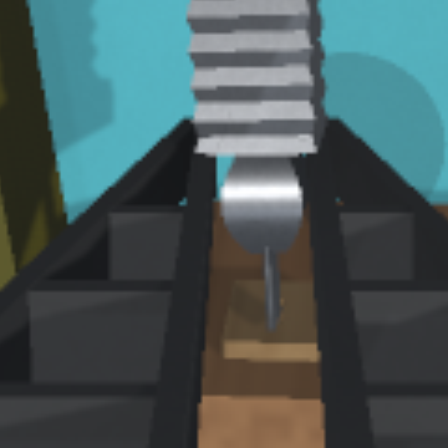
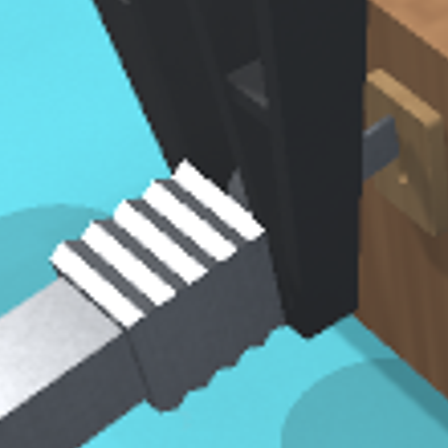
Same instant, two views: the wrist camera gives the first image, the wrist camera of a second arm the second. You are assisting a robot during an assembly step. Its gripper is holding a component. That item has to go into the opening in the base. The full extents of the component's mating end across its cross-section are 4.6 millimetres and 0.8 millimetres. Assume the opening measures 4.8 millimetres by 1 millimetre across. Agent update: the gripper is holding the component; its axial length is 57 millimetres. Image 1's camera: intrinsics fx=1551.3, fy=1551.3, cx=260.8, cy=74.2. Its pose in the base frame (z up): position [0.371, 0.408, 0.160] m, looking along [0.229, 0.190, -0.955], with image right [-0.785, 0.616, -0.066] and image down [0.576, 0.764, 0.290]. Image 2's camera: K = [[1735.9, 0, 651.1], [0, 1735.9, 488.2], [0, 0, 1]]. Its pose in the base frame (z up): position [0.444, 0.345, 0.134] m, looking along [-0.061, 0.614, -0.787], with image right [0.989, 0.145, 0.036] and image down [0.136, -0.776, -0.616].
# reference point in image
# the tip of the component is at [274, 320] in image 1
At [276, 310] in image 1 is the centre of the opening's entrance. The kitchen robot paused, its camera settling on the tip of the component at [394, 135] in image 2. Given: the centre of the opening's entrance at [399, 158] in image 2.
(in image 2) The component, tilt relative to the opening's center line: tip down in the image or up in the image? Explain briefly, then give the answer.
Tip at [394, 135]
30 mm back along its center line: [86, 351]
If it were straight, that would be at [64, 317]
The difference has a component of 40.6 px down in the image
At about 14.24 px/mm, that's 40.6 / 14.24 = 2.9 mm
Its back end leans asin(2.9 / 30) = 6° that way, so its tip points up in the image
So: Up

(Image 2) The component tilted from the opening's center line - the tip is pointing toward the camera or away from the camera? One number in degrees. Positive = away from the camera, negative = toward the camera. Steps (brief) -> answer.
If it were straight, the component would be seen about 64° from end-on
It's seen about 65° from end-on
Its back end leans 65 - 64 = 1° away from the camera, so its tip points toward the camera
So: -1

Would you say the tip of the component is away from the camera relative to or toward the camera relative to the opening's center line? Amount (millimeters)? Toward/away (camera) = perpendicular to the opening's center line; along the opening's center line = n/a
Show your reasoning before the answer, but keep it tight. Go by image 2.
Image 2: tip at [394, 135], opening at [399, 158]
Image 1: tip at [274, 320], opening at [276, 310]
Let g be the gap along the axis, d the offset away from image 2's camera, and s the offset downward in image 2
s ≈ -1.8 mm
In image 2 it looks -0.5 mm out along the axis: 0.9 g + 0.43 d = -0.5
In image 1 it looks -0.2 mm across the axis (right is positive): 0.73 d - 0.68 s = -0.2
Solving: g = 0.4 mm, d = -2.0 mm
So: Toward, 2.0 mm

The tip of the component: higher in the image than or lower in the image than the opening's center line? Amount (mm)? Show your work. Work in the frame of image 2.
Tip at [394, 135], opening at [399, 158]
Gap along the axis ≈ 0.3 mm
Pushed straight in, it lands at [397, 133]
Its miss has a component of 22.9 px up in the image
Scale that way ≈ 12.81 px/mm
Offset = 22.9 / 12.81 = 1.8 mm
So: Higher, 1.8 mm
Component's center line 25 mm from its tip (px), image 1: [258, 26]
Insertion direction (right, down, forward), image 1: [0.00, 0.96, 0.29]
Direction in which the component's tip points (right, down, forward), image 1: [0.05, 0.98, 0.21]
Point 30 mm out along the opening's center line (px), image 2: [76, 339]
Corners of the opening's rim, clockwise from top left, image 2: [393, 132], [401, 139], [405, 183], [398, 177]
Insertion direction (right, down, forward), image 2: [0.72, -0.53, 0.45]
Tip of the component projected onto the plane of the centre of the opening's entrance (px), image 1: [274, 324]

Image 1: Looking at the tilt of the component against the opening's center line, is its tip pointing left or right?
Right

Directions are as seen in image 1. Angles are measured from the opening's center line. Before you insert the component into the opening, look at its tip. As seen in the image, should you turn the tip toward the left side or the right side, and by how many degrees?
The left side, 3 degrees
